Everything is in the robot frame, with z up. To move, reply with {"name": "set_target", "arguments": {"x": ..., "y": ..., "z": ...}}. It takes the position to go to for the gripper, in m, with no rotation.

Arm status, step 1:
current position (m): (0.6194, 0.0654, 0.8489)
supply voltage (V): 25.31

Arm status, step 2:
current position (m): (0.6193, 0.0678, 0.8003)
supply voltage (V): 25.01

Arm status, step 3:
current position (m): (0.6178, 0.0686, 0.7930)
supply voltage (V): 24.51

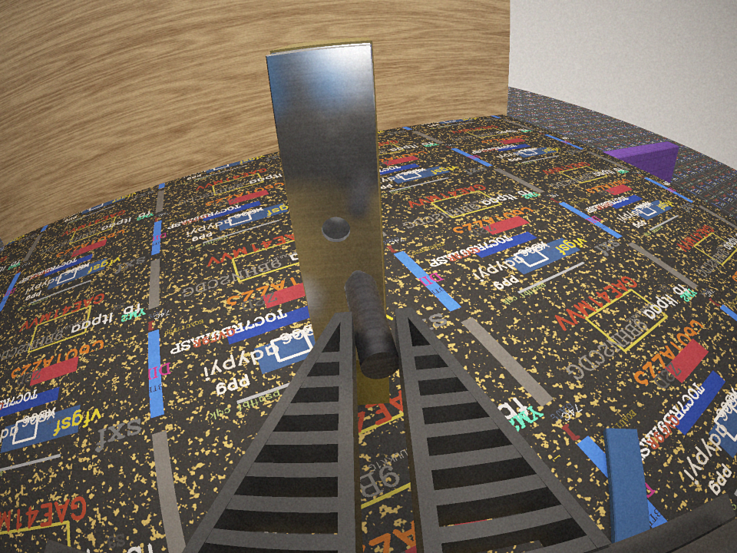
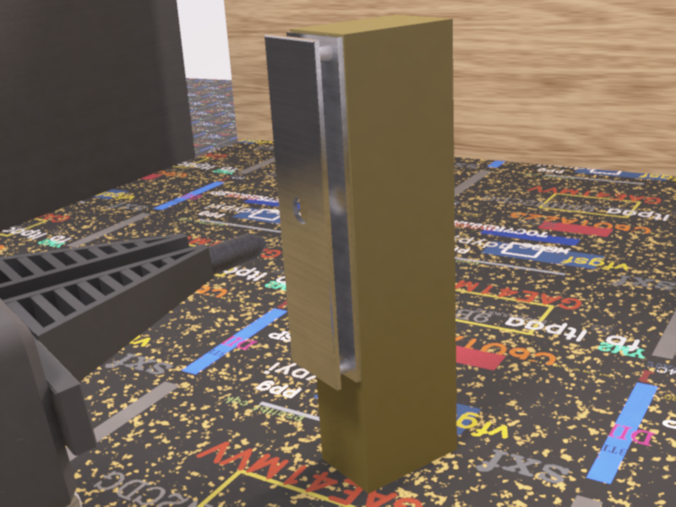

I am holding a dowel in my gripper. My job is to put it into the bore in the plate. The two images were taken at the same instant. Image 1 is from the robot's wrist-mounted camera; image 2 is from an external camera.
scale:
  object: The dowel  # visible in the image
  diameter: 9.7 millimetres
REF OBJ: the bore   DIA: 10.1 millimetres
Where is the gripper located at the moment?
(0.6178, 0.0686, 0.7930)
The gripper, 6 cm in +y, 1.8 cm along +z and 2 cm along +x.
{"name": "set_target", "arguments": {"x": 0.6378, "y": 0.1286, "z": 0.8110}}
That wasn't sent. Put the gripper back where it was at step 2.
{"name": "set_target", "arguments": {"x": 0.6193, "y": 0.0678, "z": 0.8003}}
